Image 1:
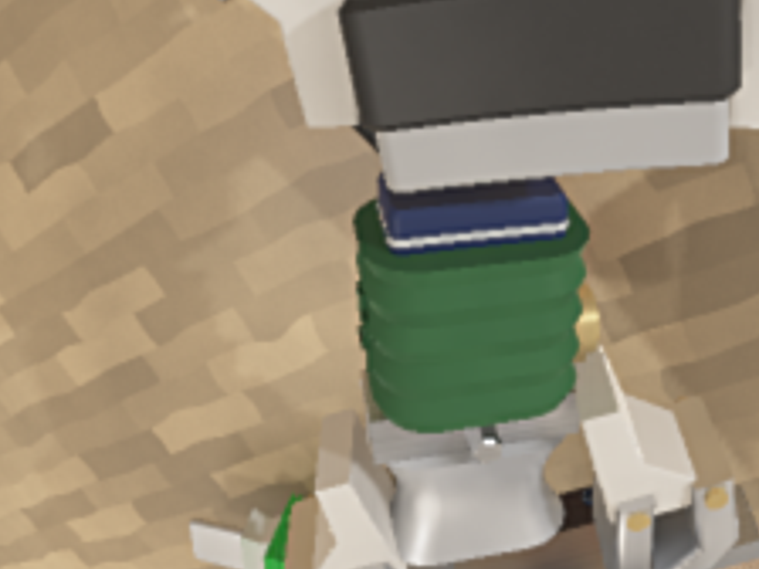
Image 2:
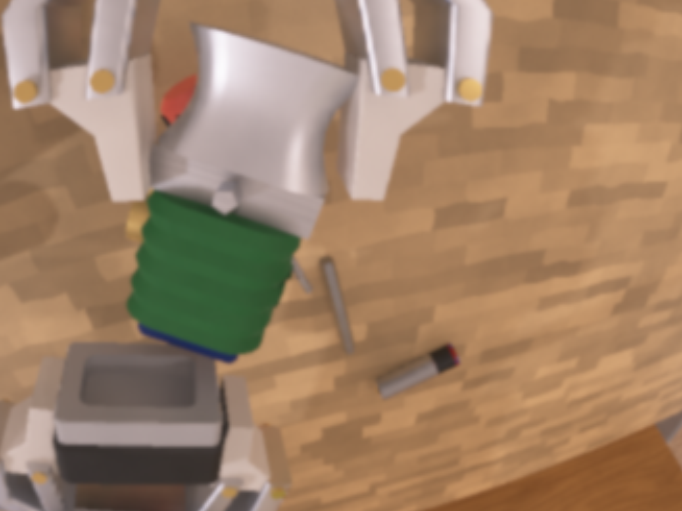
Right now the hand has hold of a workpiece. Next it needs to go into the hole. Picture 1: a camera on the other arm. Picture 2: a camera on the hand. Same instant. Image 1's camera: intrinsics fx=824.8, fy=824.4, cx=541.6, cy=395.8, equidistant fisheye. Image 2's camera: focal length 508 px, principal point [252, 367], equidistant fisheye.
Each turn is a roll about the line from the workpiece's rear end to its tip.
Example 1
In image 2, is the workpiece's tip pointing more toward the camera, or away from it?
Away
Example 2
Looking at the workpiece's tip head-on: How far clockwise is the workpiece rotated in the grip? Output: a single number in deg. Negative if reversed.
-10
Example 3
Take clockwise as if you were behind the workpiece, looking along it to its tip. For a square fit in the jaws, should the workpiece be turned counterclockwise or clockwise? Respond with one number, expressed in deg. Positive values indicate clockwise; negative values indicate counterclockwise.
-10
